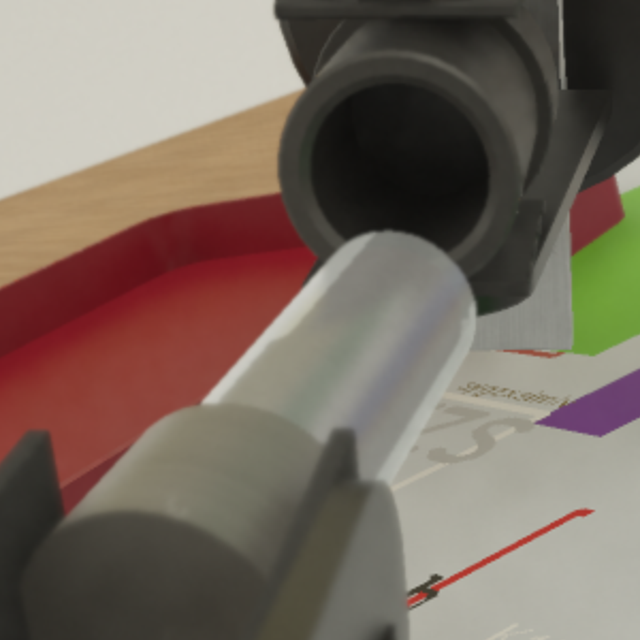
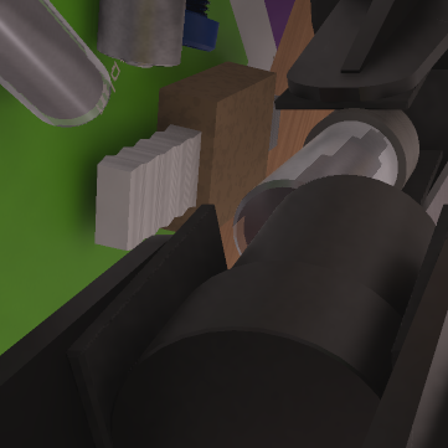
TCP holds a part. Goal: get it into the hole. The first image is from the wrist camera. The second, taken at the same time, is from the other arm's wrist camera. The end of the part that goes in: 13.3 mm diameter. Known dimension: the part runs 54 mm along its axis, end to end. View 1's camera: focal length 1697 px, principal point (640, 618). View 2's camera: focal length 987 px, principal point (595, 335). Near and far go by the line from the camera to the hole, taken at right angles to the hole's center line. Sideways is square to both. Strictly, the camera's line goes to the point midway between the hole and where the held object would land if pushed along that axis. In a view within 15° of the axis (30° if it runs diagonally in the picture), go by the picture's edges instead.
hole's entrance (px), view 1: (398, 177)
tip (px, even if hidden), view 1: (399, 306)
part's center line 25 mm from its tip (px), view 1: (310, 429)
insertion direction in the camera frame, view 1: [0.00, -0.48, 0.88]
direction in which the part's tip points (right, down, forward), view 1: [0.13, -0.50, 0.86]
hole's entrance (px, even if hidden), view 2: (357, 259)
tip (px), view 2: (288, 237)
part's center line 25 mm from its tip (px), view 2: (334, 186)
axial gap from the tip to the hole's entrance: 5.8 mm
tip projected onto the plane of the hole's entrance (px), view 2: (274, 258)
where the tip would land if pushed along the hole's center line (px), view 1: (408, 285)
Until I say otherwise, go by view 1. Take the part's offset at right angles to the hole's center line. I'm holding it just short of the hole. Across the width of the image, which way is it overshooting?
To the right.
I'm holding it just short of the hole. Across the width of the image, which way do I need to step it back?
To the left.
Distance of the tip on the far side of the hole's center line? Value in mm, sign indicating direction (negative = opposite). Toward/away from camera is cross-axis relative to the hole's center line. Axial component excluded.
8.1
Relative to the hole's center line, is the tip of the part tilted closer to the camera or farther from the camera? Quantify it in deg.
5 degrees closer
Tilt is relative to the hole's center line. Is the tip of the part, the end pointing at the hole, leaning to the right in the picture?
Yes
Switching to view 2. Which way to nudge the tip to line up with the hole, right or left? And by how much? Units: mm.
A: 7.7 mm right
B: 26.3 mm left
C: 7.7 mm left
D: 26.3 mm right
A
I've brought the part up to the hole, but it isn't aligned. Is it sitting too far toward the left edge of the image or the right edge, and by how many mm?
The left edge, 7.7 mm
